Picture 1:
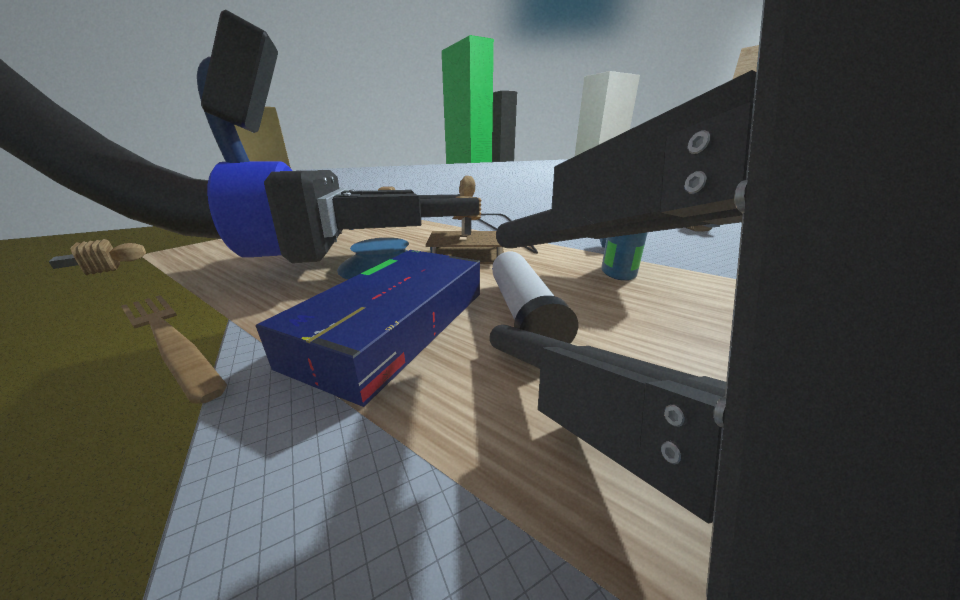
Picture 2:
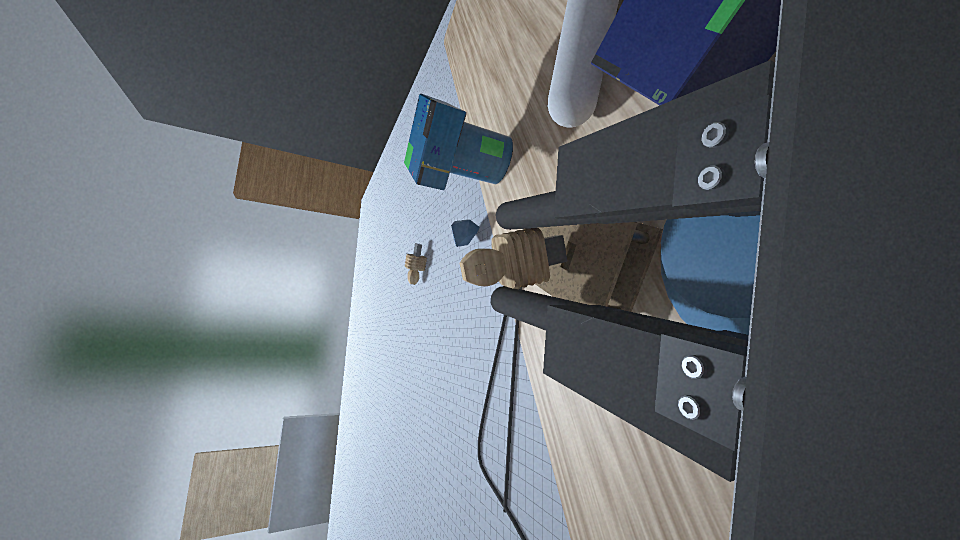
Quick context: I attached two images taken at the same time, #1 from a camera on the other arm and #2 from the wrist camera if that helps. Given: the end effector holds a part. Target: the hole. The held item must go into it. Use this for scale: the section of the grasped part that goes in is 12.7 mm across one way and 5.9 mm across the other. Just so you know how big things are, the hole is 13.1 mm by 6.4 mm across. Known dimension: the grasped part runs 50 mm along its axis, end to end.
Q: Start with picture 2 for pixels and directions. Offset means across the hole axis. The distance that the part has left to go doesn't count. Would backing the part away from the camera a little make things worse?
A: Yes
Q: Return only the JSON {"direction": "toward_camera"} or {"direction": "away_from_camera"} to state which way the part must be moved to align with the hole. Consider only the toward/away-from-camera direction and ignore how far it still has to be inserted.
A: {"direction": "toward_camera"}
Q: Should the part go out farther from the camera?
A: No
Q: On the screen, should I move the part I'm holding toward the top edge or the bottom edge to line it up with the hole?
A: bottom
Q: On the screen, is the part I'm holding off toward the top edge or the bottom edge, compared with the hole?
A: top
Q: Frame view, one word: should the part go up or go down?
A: down
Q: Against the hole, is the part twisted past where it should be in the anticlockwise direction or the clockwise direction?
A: anticlockwise
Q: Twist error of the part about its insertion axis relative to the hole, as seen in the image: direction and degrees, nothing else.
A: counterclockwise 15°
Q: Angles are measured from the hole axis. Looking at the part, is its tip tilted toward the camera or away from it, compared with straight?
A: toward
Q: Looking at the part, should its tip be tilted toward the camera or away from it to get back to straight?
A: away
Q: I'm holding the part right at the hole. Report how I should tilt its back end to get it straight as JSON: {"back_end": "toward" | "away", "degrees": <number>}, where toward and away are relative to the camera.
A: {"back_end": "toward", "degrees": 5}
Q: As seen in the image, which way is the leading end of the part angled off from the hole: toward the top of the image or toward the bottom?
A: top
